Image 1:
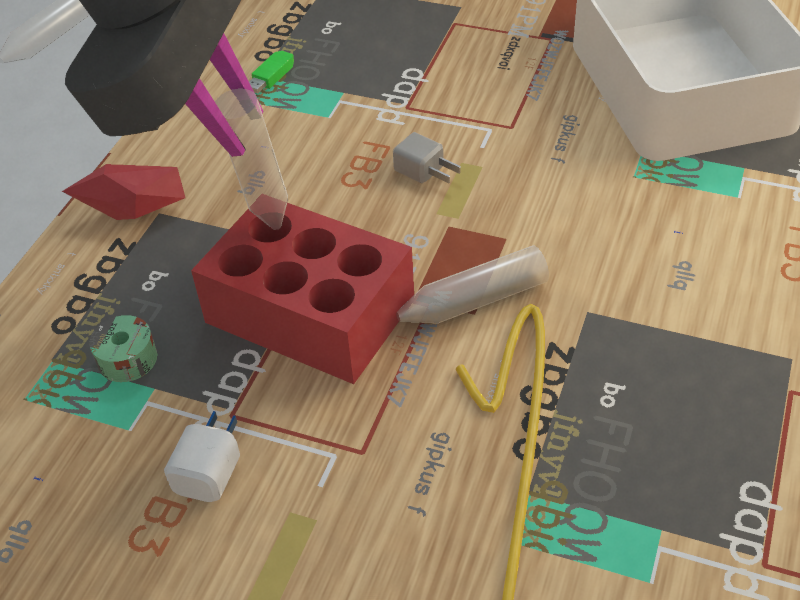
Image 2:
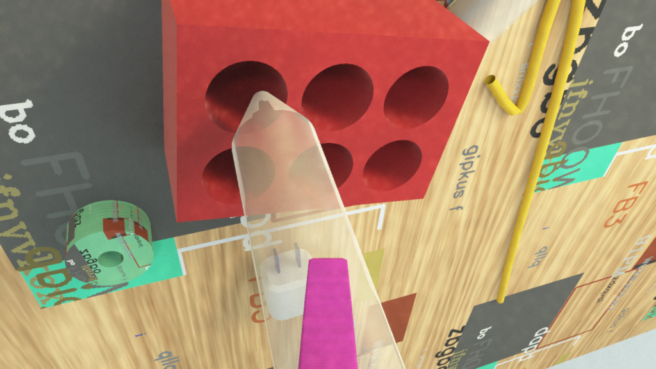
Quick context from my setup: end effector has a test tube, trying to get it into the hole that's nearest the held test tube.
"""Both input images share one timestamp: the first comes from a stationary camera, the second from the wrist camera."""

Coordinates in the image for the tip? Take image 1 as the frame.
(276, 226)
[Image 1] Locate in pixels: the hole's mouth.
(270, 227)
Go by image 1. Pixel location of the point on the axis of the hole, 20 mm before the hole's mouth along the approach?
(265, 204)
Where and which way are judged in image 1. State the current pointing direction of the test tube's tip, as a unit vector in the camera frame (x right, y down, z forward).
[0.14, 0.63, 0.76]
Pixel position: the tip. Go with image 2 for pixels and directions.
(261, 99)
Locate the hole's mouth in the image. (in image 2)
(247, 99)
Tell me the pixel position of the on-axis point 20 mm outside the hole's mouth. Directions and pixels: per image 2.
(261, 132)
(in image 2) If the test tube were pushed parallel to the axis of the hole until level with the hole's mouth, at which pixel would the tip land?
(260, 96)
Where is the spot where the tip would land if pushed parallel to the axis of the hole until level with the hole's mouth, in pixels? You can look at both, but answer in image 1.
(276, 228)
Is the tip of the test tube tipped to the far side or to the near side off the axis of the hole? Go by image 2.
Near side
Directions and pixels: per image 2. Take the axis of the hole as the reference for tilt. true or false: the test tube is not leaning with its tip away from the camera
true
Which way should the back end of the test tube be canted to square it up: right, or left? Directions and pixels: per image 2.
It should be canted right.
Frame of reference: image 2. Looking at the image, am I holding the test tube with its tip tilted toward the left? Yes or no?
No
